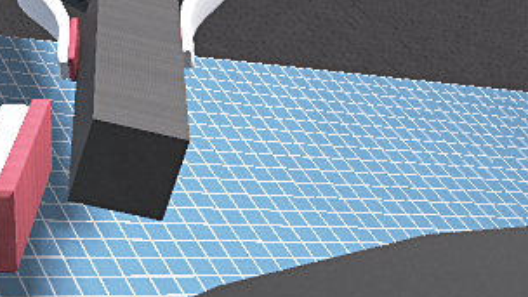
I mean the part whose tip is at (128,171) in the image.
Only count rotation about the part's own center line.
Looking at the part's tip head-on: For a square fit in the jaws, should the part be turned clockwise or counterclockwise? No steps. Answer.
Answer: Counterclockwise
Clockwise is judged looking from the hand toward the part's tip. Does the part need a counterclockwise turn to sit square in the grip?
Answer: No
